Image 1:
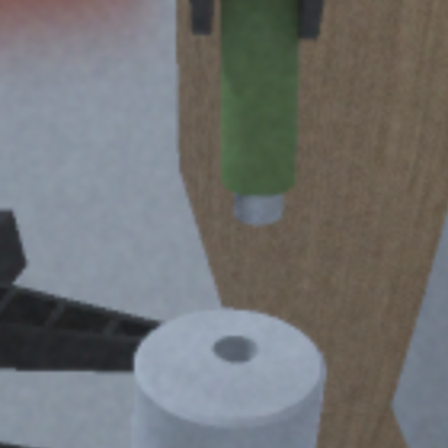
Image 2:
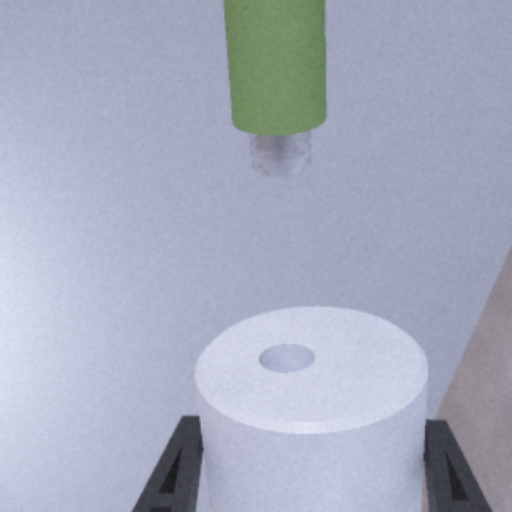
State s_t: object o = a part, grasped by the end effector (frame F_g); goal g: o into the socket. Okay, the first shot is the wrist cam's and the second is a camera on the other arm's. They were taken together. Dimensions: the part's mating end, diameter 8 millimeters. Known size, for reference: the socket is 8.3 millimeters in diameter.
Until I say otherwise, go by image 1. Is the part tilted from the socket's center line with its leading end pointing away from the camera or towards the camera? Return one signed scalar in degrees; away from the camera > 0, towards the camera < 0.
0

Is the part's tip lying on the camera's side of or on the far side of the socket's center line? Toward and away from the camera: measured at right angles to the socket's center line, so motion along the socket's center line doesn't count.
camera's side

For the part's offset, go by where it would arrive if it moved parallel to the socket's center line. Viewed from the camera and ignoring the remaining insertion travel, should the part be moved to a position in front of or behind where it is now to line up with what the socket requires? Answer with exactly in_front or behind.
behind

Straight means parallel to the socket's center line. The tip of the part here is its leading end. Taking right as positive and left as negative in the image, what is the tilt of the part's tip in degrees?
3°

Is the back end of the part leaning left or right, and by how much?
Left, 3°

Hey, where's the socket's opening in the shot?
(235, 349)

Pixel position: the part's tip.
(257, 213)

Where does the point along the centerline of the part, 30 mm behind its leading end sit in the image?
(260, 40)

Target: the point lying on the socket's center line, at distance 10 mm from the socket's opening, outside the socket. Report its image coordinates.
(239, 303)

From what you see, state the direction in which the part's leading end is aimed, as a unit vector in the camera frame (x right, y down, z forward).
[0.04, 0.94, 0.33]

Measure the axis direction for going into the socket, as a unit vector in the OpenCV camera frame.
[0.00, 0.94, 0.34]

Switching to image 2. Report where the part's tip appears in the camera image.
(281, 165)

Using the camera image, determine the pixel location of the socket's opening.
(287, 357)

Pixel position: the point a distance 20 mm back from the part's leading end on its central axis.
(274, 5)

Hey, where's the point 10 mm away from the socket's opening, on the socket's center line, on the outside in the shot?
(283, 297)

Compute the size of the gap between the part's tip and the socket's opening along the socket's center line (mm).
29 mm

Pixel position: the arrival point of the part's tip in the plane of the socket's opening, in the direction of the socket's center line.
(290, 350)

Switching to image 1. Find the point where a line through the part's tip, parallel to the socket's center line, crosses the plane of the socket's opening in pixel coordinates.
(246, 352)
